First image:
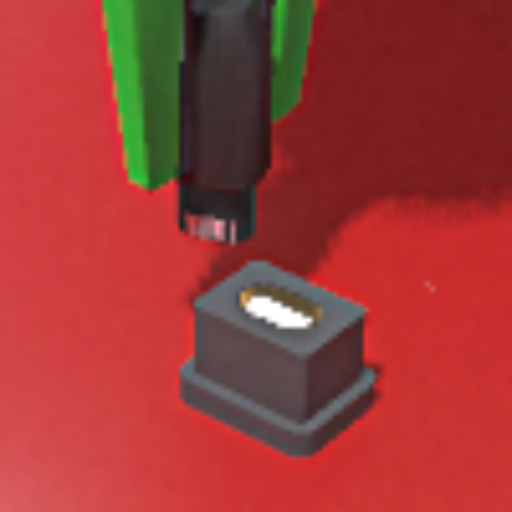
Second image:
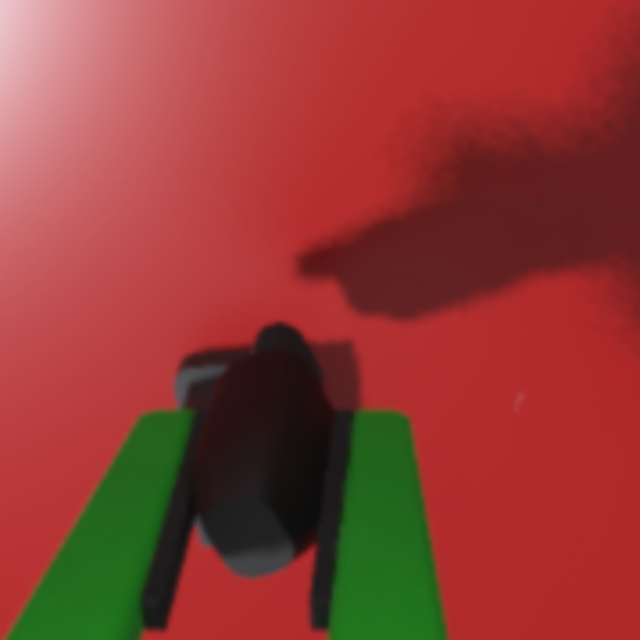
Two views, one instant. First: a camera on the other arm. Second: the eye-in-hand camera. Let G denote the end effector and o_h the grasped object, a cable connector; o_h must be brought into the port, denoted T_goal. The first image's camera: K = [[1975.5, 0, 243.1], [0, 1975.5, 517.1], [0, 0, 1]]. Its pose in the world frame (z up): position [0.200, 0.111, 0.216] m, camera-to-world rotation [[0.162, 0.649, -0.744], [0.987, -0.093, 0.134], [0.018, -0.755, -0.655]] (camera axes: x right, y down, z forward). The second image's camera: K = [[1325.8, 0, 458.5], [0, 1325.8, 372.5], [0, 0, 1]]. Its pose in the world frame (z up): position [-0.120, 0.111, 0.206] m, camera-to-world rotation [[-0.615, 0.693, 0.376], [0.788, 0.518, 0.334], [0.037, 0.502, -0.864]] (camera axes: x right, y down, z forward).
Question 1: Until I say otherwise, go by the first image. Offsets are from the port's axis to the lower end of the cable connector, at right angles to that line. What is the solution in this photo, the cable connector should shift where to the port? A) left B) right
B

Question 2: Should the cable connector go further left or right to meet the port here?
right

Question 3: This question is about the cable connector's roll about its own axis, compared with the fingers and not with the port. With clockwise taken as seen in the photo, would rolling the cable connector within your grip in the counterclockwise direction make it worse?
Yes

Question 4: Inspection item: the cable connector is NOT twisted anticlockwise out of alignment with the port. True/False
False

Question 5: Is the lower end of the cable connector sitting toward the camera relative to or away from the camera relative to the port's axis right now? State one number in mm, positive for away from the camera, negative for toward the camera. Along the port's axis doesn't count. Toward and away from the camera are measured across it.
+18.7

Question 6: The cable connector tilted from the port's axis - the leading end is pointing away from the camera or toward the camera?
away

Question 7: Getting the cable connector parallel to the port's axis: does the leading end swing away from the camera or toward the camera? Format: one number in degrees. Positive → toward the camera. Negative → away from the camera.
+2
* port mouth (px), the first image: [279, 306]
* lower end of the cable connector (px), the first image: [216, 228]
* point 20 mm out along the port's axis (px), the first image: [284, 183]
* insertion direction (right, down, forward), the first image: [-0.02, 0.76, 0.65]
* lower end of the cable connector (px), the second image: [289, 360]
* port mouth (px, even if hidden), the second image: [242, 484]
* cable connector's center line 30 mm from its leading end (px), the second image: [257, 498]
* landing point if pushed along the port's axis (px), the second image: [290, 357]
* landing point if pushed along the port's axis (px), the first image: [216, 232]

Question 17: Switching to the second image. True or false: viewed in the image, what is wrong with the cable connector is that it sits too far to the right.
True

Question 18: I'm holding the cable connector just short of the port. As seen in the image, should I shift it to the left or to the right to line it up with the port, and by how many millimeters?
To the left, 3.4 mm
